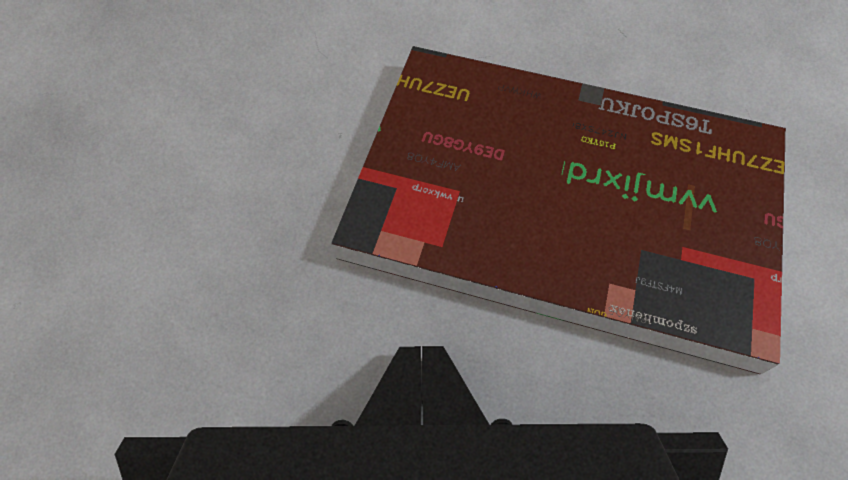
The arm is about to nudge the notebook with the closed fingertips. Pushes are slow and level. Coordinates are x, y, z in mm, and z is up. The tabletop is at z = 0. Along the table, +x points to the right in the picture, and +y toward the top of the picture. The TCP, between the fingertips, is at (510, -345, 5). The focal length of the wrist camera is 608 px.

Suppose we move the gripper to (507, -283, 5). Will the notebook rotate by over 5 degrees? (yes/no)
yes

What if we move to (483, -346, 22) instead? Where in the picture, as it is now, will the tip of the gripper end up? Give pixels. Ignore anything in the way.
(323, 336)

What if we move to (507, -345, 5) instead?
(410, 352)

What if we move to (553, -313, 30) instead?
(570, 220)
